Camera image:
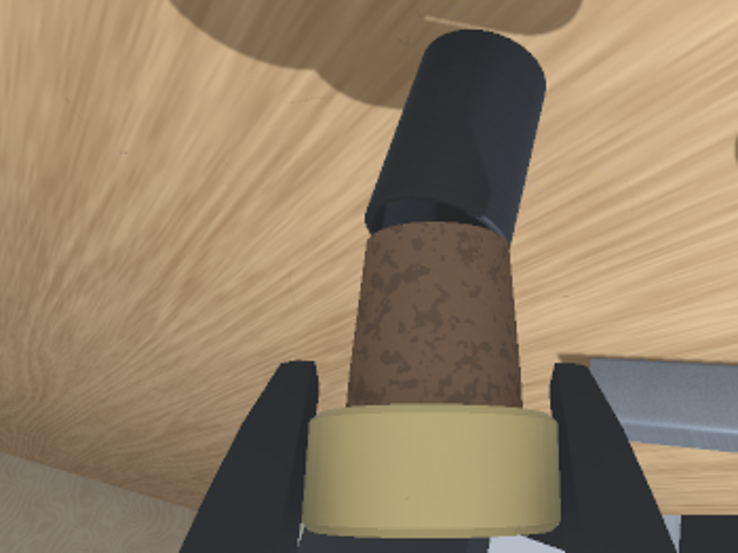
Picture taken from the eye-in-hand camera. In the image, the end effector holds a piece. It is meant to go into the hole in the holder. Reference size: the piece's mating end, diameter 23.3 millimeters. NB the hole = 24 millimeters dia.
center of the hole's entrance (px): x=435, y=239
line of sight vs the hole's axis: 61.0°
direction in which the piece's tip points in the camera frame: [0.00, -0.94, 0.33]

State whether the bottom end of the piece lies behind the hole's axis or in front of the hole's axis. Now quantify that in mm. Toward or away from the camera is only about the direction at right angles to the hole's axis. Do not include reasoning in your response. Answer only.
18 mm in front

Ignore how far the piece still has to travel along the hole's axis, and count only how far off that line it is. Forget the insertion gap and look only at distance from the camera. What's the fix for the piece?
Move it away from the camera.
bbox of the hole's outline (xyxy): [370, 199, 501, 273]
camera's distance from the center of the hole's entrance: 12.0 cm
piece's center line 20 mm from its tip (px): x=435, y=386

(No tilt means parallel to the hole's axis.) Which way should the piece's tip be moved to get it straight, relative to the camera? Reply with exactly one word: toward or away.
away
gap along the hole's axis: 11 mm
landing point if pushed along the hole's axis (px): x=455, y=186
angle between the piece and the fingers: 25.7°

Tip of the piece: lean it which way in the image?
Right
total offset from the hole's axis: 18 mm
